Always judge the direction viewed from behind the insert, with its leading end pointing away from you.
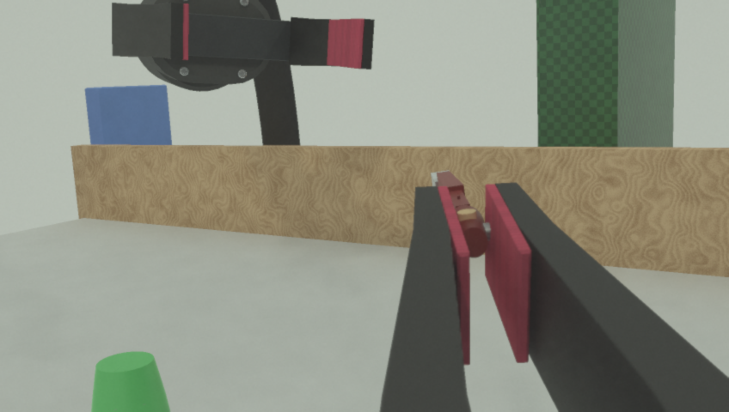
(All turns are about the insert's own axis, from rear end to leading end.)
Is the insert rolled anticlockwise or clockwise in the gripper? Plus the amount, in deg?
Anticlockwise, 6 deg
